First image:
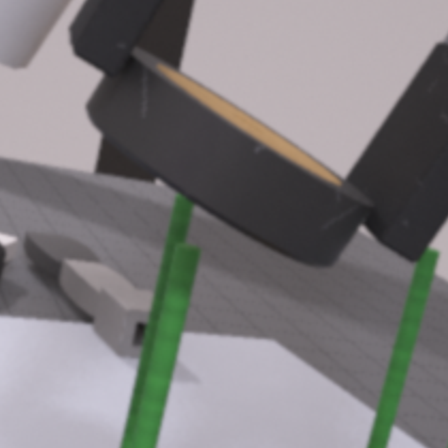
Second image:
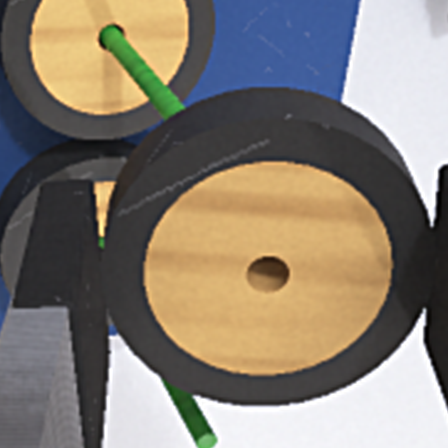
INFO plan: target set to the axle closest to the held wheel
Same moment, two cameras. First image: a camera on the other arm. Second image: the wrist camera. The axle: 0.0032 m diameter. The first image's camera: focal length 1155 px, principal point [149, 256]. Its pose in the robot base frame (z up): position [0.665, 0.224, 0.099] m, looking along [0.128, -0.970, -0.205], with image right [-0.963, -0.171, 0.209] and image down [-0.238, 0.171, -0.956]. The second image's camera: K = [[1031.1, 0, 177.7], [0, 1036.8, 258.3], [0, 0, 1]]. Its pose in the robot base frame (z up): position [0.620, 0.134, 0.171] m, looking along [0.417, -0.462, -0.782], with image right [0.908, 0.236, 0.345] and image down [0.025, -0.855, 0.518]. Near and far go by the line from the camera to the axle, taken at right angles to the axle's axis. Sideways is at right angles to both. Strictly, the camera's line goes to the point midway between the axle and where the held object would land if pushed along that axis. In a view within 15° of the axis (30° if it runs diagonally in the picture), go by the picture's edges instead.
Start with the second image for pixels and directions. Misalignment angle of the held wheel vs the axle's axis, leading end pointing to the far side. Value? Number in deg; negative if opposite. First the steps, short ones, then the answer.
Leading end at [261, 232]
10 mm back along its center line: [268, 277]
If it were straight, that would be at [299, 278]
The difference has a component of 16.5 px to the near side
At about 6.88 px/mm, that's 16.5 / 6.88 = 2.4 mm
Its back end leans asin(2.4 / 10) = 14° that way, so its leading end points to the far side
Answer: +14
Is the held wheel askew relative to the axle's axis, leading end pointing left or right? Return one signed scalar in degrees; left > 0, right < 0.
-14
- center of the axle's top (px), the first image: [189, 246]
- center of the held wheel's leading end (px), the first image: [207, 188]
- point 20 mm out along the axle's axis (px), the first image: [225, 86]
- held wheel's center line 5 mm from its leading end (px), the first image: [229, 154]
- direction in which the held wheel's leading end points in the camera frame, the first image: [-0.53, 0.82, 0.20]
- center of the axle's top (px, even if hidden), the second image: [242, 194]
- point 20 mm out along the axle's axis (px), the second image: [317, 284]
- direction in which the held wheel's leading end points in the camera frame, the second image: [0.00, -0.51, 0.86]
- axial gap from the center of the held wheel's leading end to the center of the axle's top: 7.4 mm
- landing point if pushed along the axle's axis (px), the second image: [236, 201]
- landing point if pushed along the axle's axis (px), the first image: [194, 246]
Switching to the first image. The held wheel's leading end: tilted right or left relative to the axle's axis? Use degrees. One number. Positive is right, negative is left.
-20
